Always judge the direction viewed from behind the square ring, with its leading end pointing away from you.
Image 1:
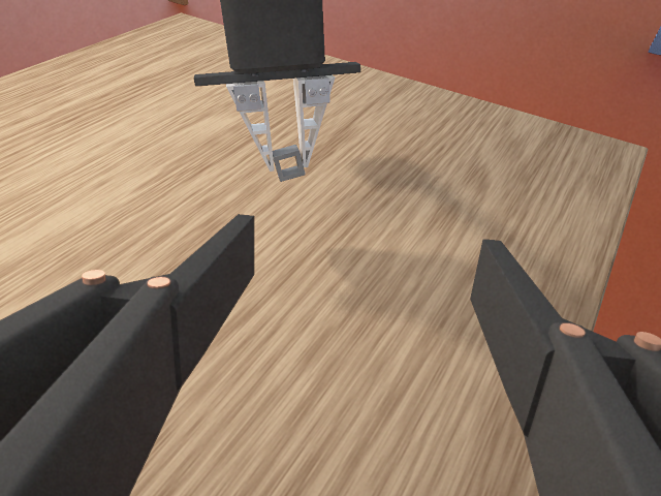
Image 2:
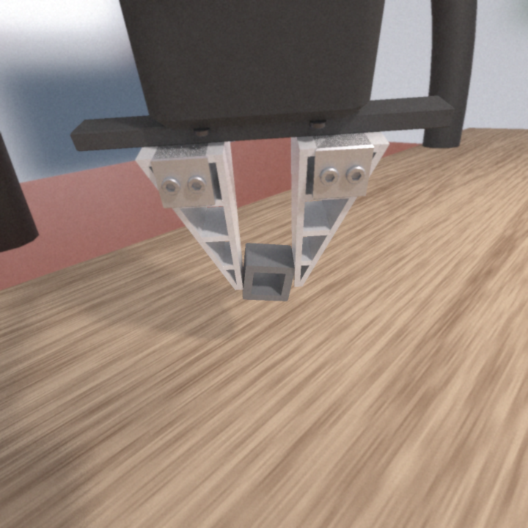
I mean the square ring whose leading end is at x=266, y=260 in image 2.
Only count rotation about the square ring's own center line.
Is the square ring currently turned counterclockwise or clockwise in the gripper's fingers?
clockwise
